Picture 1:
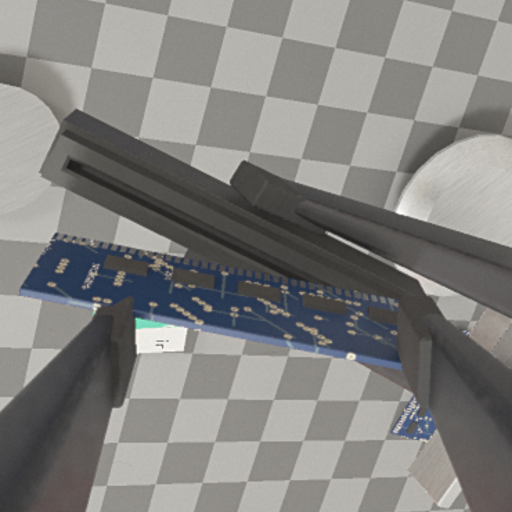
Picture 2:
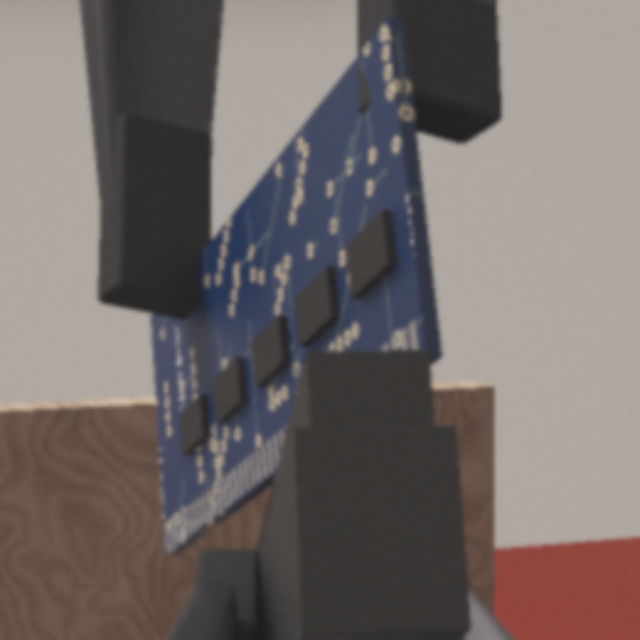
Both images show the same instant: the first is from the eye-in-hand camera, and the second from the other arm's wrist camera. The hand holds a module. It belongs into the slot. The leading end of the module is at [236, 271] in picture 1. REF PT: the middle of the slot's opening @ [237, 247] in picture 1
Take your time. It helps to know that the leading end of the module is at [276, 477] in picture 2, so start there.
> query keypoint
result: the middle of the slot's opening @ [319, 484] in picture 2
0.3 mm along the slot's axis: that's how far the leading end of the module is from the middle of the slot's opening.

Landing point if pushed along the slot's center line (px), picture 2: [276, 480]

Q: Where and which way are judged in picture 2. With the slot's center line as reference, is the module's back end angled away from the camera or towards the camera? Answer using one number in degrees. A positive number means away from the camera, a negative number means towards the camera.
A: -1

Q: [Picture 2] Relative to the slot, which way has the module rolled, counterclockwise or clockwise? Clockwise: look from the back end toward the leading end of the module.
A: Counterclockwise

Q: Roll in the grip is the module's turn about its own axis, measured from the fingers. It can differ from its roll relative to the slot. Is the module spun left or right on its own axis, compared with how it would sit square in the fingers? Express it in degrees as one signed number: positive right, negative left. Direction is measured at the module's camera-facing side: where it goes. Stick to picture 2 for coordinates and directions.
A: -12
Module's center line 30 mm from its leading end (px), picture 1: [233, 326]
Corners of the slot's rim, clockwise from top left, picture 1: [74, 161], [398, 321], [393, 330], [69, 171]
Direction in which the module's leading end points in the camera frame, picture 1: [0.03, -0.30, 0.95]
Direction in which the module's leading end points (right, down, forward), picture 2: [0.08, 0.95, -0.29]
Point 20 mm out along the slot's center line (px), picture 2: [311, 312]
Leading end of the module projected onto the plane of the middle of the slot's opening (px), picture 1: [236, 270]

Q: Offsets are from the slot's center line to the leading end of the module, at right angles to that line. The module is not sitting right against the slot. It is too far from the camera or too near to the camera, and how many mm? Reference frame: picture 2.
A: Too near to the camera, by 2.7 mm.

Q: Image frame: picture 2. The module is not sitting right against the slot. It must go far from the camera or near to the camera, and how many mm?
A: Far from the camera, by 2.7 mm.
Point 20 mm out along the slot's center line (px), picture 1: [236, 276]
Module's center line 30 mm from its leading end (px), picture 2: [255, 219]
